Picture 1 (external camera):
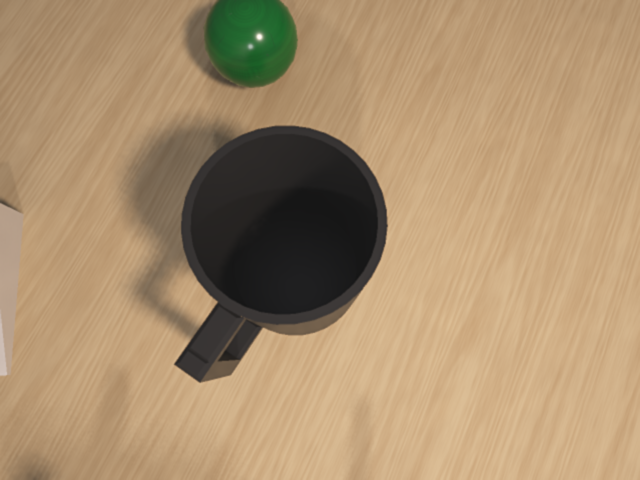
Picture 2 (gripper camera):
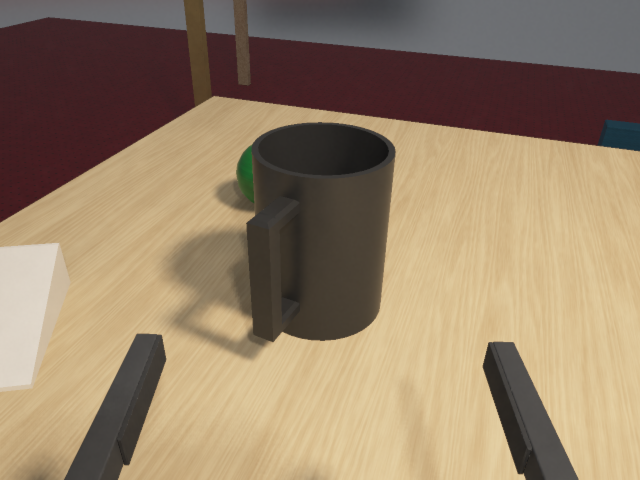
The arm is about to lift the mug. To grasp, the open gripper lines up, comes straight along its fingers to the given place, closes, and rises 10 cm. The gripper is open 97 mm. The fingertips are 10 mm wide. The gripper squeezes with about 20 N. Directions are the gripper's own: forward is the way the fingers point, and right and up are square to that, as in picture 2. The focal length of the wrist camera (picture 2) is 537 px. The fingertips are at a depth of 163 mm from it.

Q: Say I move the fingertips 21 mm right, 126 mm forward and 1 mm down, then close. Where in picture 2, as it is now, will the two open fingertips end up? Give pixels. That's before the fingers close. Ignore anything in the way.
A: [270, 172] and [463, 176]

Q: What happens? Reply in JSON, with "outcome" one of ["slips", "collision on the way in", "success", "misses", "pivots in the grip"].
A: {"outcome": "collision on the way in"}

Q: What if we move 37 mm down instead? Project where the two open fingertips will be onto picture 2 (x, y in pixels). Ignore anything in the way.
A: [179, 426] and [465, 433]
